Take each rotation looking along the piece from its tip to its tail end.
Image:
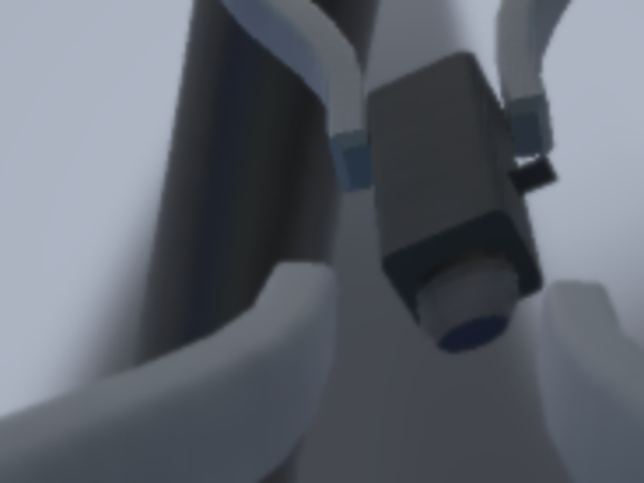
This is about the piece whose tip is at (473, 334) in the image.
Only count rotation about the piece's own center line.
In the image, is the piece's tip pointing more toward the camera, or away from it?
toward

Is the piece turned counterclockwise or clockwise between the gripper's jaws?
counterclockwise
